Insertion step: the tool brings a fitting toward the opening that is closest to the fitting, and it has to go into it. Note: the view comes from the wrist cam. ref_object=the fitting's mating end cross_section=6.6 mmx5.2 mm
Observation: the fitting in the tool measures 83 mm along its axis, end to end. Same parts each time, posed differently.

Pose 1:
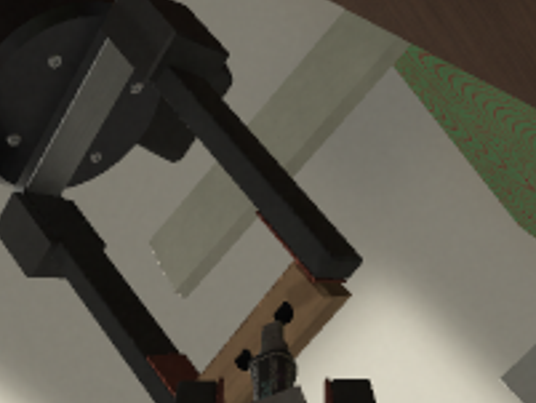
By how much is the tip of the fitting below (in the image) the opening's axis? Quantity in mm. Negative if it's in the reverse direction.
3.5

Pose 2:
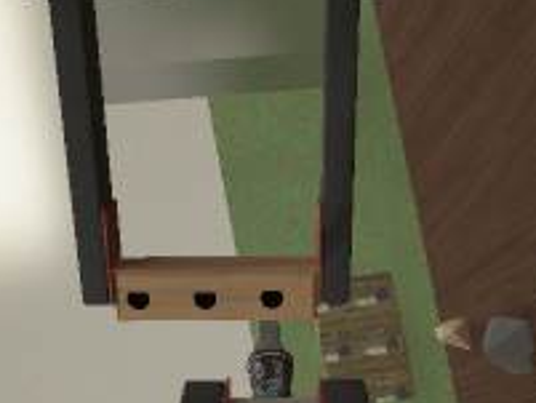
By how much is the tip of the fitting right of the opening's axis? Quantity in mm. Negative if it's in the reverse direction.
-1.1

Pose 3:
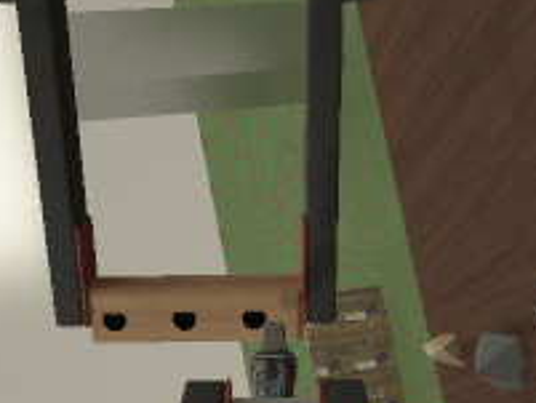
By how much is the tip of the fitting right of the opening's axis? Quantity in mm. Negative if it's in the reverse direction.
6.0

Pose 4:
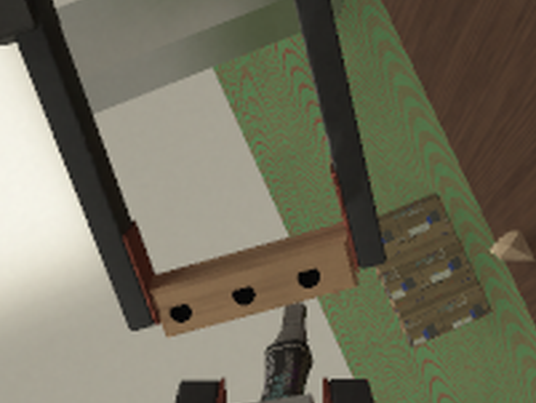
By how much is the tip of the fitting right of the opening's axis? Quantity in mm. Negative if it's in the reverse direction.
-5.2

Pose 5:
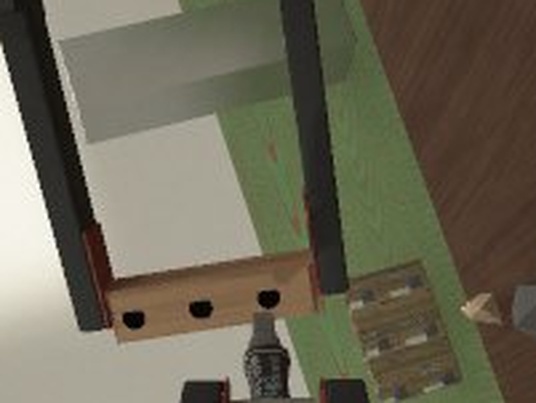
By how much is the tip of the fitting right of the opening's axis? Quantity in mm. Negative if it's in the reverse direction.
-1.8

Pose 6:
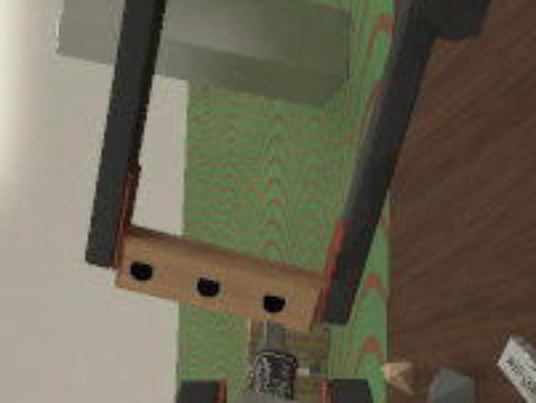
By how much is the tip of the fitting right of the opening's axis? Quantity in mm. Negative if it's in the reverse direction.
-0.1

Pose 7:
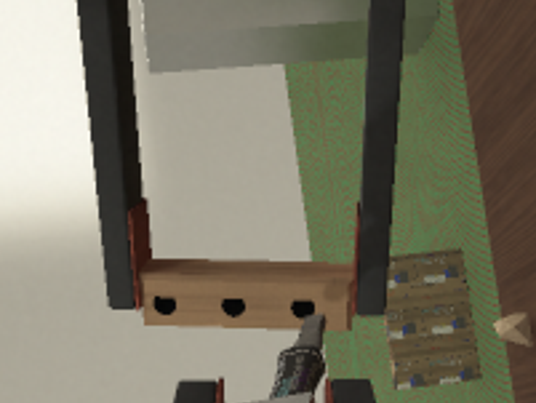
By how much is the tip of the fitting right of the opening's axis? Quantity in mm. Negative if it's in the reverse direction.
4.4
